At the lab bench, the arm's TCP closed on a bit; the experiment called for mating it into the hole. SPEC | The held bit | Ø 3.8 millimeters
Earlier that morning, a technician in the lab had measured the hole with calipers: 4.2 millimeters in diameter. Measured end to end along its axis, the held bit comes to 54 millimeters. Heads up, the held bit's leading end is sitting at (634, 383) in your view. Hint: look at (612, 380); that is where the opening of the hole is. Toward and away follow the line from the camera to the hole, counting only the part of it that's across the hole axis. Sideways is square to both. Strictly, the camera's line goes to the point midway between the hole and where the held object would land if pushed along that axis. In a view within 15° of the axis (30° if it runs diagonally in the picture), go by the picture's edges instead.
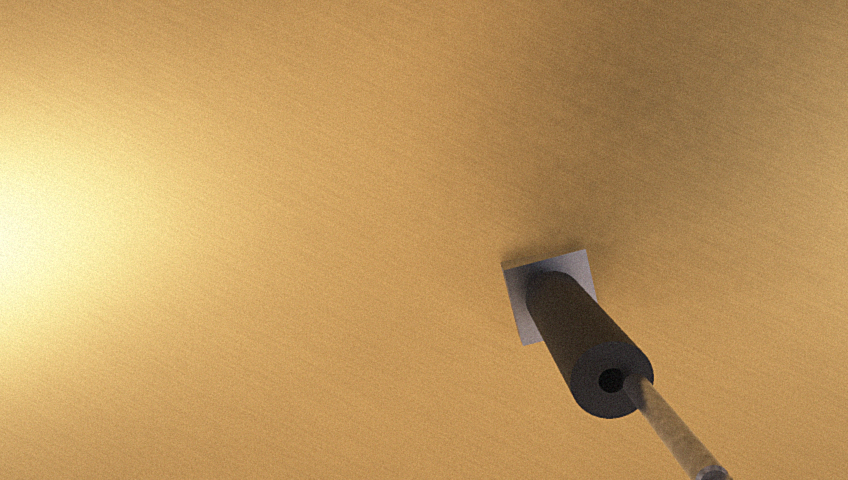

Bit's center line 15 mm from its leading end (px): (677, 436)
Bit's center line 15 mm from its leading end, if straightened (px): (677, 437)
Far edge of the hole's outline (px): (619, 390)
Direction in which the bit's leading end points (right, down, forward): [0.01, -0.19, 0.98]
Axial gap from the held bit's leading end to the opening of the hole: 1.7 mm
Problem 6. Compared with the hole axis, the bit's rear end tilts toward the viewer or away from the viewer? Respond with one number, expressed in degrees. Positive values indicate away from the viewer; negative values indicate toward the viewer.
0
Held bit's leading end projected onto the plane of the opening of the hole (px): (630, 378)
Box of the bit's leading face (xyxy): [622, 372, 647, 395]
